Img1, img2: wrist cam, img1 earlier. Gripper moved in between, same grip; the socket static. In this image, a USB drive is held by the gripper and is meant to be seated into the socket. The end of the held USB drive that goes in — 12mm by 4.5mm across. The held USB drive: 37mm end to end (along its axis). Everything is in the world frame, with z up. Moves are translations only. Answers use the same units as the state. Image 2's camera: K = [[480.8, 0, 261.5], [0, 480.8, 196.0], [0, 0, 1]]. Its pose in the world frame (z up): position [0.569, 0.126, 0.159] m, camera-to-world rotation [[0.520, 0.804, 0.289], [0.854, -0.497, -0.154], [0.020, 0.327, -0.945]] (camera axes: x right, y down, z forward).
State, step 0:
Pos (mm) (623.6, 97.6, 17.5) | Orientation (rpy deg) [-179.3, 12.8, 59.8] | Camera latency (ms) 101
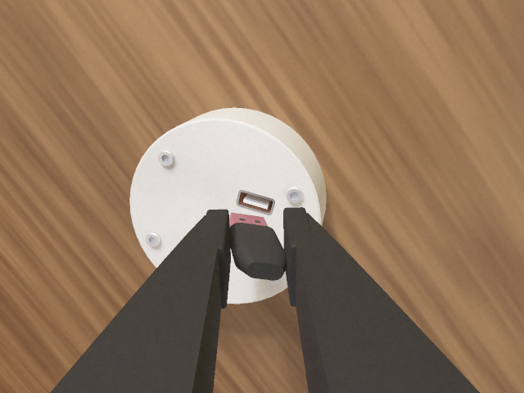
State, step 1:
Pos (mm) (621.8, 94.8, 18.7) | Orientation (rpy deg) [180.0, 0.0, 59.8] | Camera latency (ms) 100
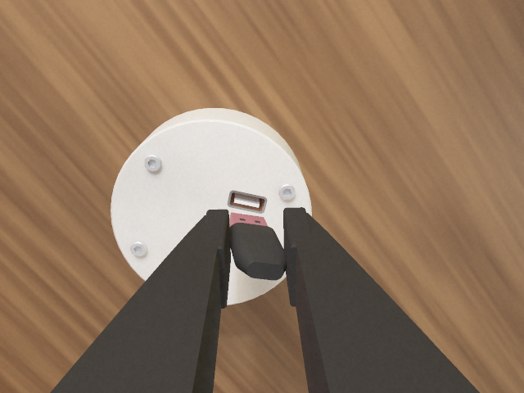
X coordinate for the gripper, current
621.8

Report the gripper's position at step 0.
(623.6, 97.6, 17.5)

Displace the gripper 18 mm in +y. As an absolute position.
(621.8, 112.8, 18.7)

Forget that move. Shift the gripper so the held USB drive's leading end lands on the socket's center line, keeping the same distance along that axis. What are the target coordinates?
(620.4, 95.9, 18.7)
